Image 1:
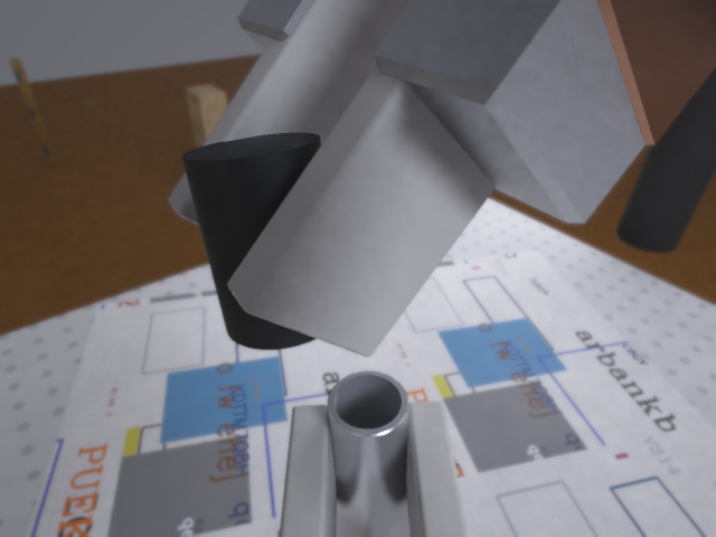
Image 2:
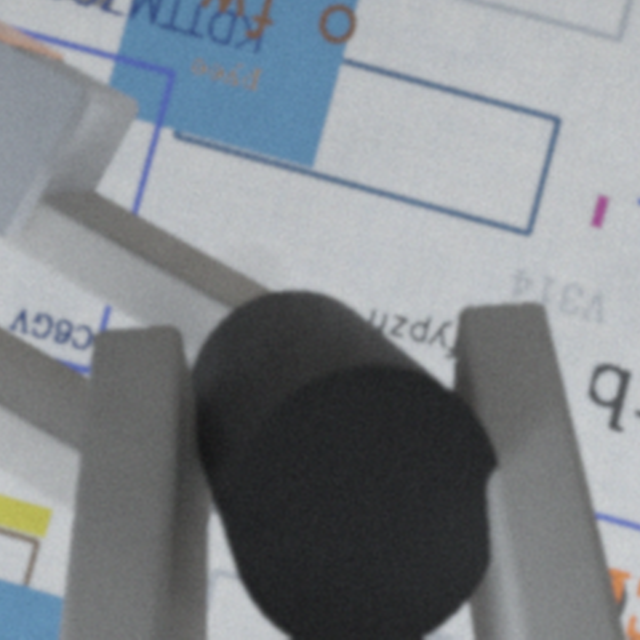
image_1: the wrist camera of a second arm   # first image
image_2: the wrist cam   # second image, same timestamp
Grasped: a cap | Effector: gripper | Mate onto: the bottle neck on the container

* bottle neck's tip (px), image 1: (367, 400)
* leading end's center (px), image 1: (285, 318)
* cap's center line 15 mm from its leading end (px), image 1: (266, 216)
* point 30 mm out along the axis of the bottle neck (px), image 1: (361, 225)
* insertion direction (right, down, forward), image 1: [0.04, 0.81, 0.59]
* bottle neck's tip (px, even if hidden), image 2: (193, 448)
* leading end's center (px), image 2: (290, 394)
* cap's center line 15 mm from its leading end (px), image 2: (334, 458)
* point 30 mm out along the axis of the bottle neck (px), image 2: (144, 588)
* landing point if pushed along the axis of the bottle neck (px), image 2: (292, 358)
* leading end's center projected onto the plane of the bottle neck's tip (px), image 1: (296, 381)
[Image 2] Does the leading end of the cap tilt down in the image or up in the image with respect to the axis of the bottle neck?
up
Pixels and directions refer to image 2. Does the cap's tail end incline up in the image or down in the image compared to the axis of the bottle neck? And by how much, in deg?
2° down
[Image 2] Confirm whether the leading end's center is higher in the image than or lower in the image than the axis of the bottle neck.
higher
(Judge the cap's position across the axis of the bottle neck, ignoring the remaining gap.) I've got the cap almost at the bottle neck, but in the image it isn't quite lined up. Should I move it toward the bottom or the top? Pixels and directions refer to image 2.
bottom
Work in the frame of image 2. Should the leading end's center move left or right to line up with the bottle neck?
left
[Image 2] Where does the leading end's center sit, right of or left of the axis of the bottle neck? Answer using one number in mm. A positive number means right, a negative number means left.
8.9
